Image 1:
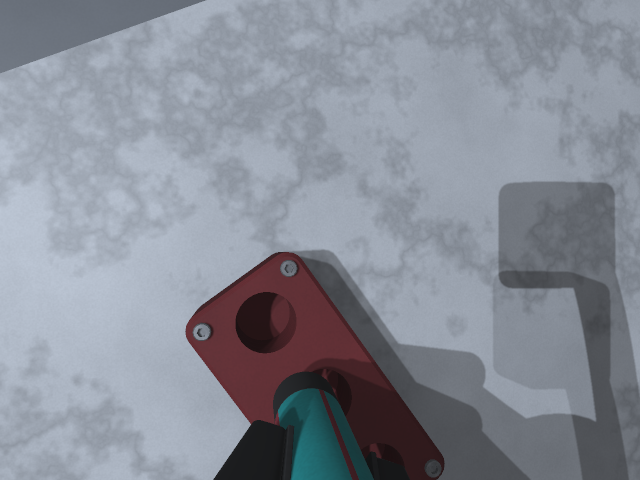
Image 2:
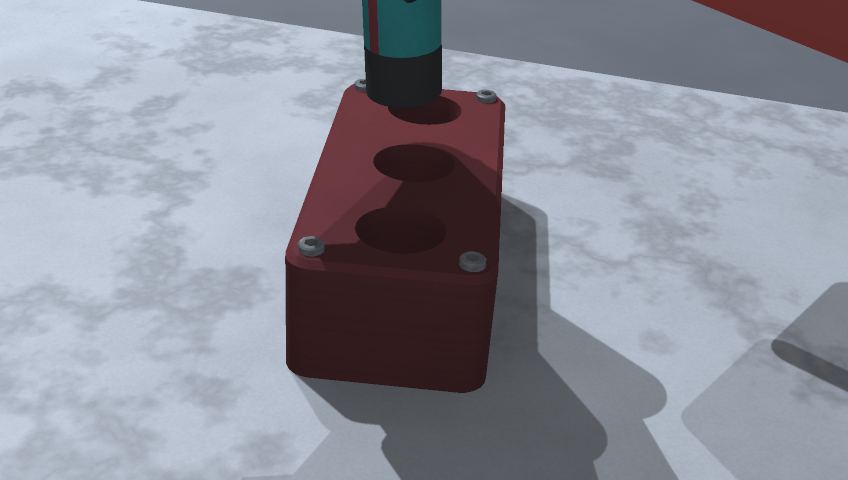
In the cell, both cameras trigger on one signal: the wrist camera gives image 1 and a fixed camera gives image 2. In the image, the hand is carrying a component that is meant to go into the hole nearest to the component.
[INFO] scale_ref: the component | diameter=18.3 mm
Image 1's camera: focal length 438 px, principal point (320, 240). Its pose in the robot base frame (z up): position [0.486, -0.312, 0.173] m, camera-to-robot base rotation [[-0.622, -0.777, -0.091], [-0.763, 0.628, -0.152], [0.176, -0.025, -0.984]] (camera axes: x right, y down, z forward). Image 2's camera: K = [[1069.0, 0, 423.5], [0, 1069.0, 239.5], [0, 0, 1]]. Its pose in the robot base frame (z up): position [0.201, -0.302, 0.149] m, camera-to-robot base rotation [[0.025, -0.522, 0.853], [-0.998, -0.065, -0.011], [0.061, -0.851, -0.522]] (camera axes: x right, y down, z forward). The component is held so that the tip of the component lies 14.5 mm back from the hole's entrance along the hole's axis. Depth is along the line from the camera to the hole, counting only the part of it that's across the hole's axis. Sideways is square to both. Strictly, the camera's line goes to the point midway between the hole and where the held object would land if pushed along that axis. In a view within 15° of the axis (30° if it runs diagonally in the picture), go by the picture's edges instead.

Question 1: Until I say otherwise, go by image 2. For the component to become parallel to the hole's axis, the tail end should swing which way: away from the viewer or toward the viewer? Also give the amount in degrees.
3° away
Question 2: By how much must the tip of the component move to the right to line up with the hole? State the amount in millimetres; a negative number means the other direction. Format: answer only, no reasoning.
3.4
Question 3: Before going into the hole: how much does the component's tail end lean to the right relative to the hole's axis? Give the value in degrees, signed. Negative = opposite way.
-4
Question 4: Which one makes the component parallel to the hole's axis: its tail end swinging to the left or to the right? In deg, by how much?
4° right
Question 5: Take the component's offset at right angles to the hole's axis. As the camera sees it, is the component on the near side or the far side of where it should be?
the far side
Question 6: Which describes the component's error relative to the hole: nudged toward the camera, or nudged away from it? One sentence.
It's nudged away from the camera.
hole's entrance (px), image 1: (322, 399)
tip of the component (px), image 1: (304, 401)
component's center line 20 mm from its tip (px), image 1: (313, 435)
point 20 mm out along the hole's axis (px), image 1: (335, 422)
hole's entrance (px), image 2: (414, 162)
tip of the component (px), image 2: (404, 91)
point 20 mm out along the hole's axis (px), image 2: (418, 86)
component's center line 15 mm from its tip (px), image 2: (402, 33)
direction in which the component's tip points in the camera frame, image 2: [0.01, 0.83, 0.56]
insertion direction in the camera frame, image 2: [-0.06, 0.85, 0.52]
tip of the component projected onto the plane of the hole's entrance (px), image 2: (401, 145)
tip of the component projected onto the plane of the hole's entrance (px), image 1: (297, 386)
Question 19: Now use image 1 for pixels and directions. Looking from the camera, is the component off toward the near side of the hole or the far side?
Near side
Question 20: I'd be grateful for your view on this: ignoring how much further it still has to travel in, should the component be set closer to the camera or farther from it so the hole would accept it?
farther
